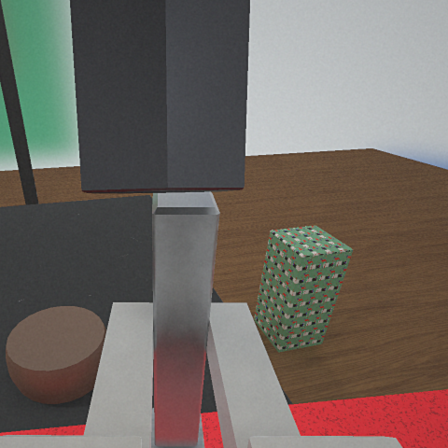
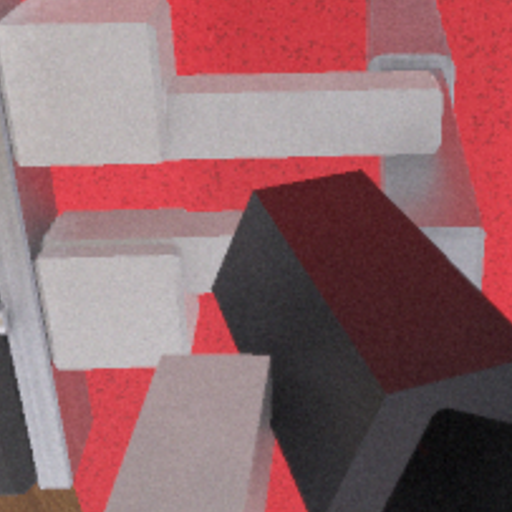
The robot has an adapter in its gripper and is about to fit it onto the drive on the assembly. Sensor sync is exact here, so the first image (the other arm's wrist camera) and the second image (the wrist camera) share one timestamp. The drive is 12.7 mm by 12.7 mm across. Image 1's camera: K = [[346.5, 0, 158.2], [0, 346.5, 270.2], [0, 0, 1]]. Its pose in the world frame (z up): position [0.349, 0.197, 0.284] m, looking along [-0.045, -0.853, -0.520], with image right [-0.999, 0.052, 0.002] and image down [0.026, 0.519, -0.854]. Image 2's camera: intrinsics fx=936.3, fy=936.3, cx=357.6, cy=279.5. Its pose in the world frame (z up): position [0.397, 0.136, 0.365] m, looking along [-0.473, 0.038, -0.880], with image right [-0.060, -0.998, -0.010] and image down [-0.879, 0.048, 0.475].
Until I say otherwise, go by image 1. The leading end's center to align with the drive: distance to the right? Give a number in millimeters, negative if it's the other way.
4.1
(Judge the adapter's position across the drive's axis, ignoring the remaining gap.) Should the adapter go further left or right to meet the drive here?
right
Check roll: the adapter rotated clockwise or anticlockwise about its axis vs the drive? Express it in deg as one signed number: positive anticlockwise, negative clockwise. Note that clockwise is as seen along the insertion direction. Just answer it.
-26
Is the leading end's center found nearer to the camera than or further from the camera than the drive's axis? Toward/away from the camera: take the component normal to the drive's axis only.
Nearer
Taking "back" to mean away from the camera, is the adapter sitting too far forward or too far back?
too far forward
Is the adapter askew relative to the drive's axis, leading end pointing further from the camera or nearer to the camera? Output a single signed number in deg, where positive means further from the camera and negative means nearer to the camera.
-19
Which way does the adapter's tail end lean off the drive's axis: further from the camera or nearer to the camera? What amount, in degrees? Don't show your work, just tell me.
Further, 19°
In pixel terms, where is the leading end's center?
(160, 192)
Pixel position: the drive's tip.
(184, 197)
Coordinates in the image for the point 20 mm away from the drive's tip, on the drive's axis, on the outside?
(188, 83)
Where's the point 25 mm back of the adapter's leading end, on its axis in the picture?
(158, 7)
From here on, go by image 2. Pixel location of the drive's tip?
(433, 276)
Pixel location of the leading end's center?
(315, 264)
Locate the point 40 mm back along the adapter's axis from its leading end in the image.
(452, 464)
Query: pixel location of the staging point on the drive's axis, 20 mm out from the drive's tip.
(444, 362)
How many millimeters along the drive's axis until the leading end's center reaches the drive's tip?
6.0 mm
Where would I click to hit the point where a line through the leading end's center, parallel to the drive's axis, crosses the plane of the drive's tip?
(318, 242)
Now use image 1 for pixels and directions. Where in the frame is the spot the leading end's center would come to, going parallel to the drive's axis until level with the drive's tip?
(160, 227)
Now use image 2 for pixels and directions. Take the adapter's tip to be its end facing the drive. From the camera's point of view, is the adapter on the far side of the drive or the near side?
The near side
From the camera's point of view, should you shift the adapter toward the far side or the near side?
The far side
